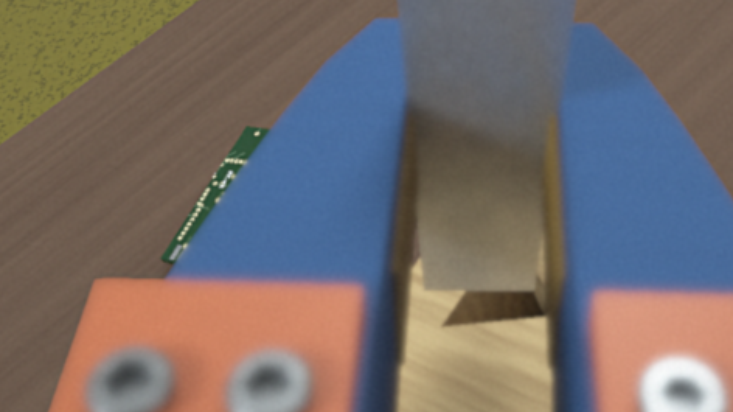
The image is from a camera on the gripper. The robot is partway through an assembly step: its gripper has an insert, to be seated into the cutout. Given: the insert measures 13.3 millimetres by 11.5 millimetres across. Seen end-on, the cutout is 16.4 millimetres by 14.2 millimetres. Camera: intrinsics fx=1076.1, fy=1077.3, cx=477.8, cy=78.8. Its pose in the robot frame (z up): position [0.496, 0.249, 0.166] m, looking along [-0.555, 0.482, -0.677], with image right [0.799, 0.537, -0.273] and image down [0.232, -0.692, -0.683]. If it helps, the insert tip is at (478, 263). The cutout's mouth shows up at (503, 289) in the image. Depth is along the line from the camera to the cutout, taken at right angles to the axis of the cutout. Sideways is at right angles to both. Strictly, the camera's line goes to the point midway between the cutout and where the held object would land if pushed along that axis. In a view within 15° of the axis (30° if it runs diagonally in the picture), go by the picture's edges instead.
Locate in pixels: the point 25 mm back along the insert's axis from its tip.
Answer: (481, 167)

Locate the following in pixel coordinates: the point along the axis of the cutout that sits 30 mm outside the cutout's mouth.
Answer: (434, 140)

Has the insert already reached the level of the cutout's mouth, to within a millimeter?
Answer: No

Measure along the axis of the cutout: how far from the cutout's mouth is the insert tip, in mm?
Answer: 9.2 mm

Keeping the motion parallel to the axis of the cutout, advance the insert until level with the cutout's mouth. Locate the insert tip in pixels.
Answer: (498, 303)

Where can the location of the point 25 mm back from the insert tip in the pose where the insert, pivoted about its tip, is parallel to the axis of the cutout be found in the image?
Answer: (415, 130)

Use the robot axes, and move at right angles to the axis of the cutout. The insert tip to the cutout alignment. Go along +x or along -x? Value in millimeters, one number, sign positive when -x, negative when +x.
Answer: 0.5

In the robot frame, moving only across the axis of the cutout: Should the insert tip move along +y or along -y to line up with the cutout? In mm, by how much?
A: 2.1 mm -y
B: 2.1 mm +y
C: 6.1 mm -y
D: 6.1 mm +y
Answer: B

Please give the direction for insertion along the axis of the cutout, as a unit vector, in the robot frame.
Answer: [0.00, 0.00, -1.00]

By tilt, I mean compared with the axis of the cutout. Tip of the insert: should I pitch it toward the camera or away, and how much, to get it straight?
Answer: Toward, 18°

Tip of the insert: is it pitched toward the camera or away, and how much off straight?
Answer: Away, 18°

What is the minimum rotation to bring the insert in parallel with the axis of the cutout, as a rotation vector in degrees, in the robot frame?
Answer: [-2, -21, 0]

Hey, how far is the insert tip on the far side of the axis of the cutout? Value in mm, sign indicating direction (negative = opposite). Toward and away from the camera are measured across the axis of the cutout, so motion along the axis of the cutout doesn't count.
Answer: -1.6

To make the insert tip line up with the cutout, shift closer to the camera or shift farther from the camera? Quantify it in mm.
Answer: 1.6 mm farther

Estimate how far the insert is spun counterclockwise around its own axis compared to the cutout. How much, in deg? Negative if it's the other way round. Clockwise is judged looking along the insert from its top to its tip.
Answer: 3

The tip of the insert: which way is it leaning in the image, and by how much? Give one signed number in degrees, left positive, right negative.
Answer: 10°

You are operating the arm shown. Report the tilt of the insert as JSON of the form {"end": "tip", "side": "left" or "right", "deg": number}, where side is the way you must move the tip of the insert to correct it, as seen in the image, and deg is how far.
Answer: {"end": "tip", "side": "right", "deg": 10}
